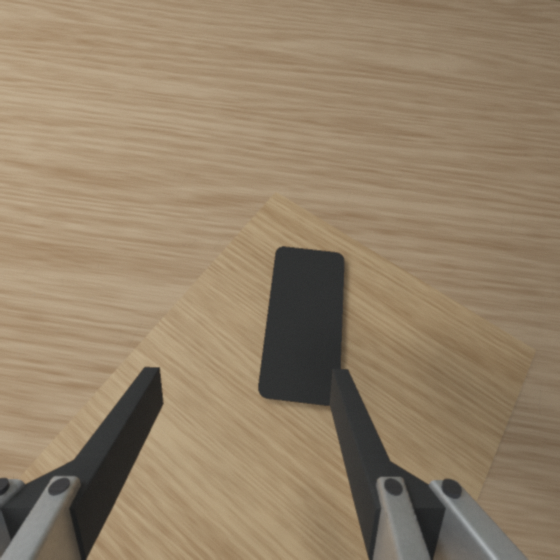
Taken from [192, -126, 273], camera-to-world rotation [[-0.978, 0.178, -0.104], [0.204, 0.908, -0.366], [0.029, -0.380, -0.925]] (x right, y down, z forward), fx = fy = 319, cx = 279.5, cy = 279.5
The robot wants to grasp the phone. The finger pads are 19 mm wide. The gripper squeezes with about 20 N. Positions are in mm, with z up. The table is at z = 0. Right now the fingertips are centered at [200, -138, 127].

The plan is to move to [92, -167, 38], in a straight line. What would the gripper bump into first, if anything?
Nothing

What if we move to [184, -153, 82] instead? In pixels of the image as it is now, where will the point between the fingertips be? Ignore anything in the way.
[275, 359]

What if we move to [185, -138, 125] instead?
[281, 380]

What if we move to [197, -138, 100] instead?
[255, 389]

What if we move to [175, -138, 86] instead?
[296, 382]

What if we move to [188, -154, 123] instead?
[267, 346]

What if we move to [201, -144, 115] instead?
[243, 376]

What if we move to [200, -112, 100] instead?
[259, 444]

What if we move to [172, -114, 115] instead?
[320, 430]
